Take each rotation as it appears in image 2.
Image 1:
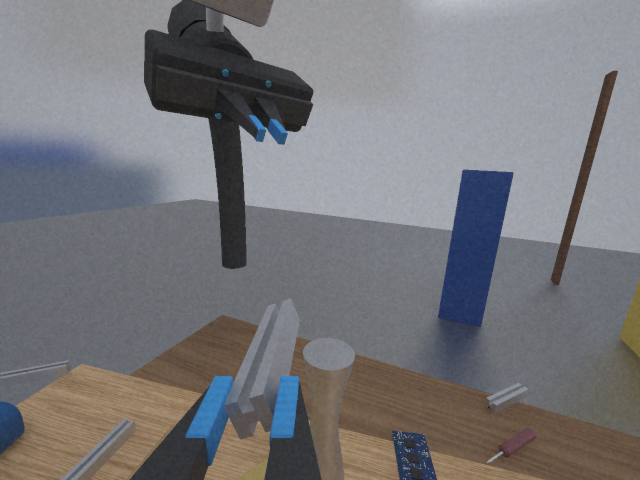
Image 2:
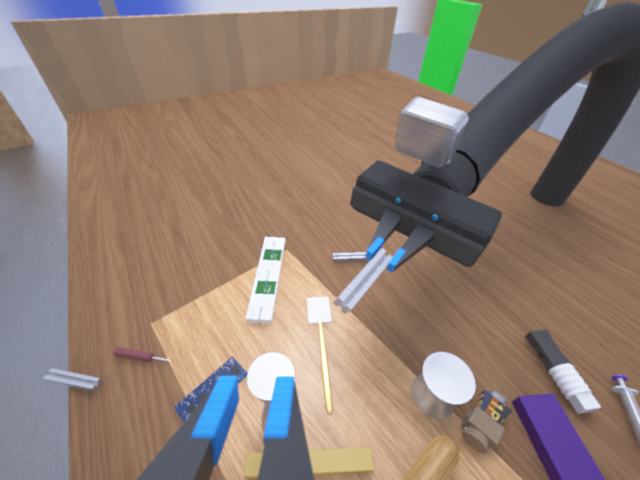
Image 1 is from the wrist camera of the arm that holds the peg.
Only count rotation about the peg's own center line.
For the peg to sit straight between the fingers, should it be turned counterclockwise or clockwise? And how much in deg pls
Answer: counterclockwise, 20 deg
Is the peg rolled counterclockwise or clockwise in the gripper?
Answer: clockwise
